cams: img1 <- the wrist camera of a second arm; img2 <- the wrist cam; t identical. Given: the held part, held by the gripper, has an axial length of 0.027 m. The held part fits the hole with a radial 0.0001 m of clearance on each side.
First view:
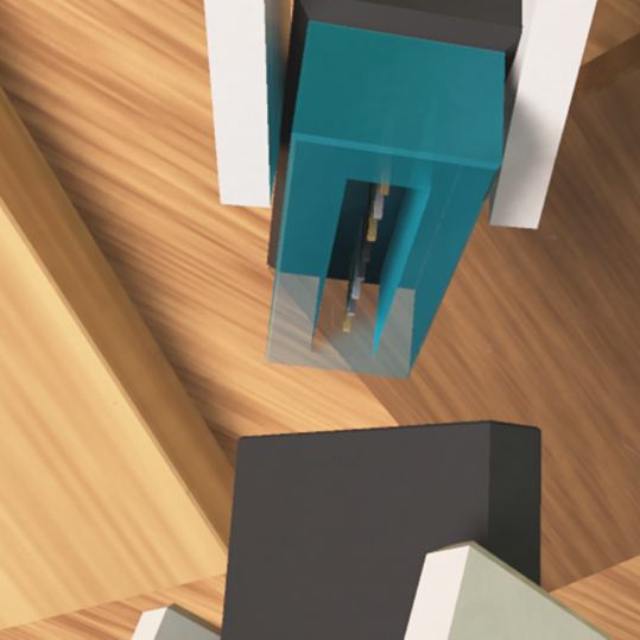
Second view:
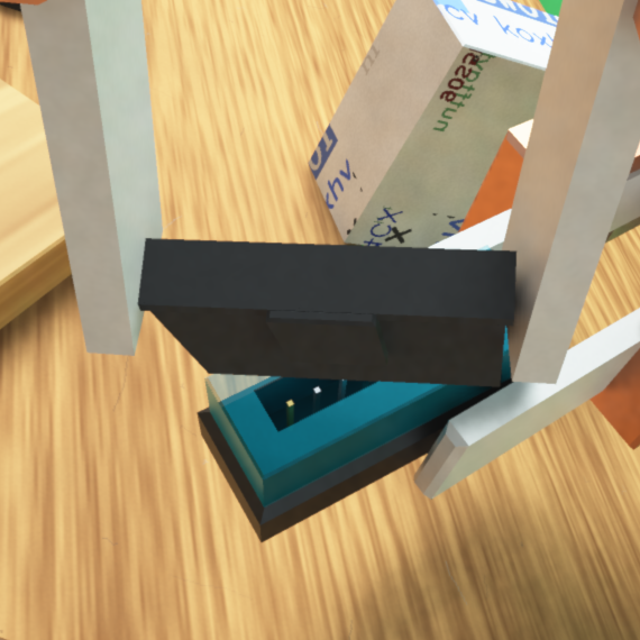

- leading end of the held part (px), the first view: [375, 431]
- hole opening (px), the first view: [361, 283]
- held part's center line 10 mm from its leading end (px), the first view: [369, 538]
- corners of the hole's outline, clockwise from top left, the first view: [346, 178], [430, 190], [372, 359], [310, 352]
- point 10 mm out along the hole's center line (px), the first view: [352, 379]
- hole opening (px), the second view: [383, 352]
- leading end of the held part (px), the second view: [354, 355]
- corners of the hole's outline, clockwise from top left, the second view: [253, 390], [478, 280], [504, 317], [278, 432]
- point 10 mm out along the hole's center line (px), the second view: [390, 318]
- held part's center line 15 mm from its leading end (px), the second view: [339, 316]
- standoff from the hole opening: 12.1 mm
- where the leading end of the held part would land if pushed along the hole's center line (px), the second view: [349, 394]
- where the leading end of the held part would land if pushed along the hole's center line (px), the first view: [384, 319]
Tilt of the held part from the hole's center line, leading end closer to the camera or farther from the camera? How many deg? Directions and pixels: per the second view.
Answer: 11.4° farther
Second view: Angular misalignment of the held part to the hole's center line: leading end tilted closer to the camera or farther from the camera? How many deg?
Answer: 11.4° farther
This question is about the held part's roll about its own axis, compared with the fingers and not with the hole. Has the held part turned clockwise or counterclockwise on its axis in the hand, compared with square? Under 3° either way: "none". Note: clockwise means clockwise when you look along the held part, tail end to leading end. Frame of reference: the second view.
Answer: none
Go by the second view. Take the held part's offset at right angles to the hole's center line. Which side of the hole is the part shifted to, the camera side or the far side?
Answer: The camera side, 7.3 mm.
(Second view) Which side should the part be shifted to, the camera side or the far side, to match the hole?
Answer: The far side, 7.3 mm.
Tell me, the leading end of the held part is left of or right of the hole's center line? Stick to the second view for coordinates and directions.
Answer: left
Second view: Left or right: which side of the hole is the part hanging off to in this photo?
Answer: left
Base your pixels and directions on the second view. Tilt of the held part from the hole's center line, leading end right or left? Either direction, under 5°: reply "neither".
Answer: right
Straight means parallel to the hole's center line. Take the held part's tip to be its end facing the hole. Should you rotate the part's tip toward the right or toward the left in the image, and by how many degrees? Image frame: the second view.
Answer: Toward the left, 8.4°
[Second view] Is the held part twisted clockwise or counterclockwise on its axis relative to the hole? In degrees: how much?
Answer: 34.9° clockwise
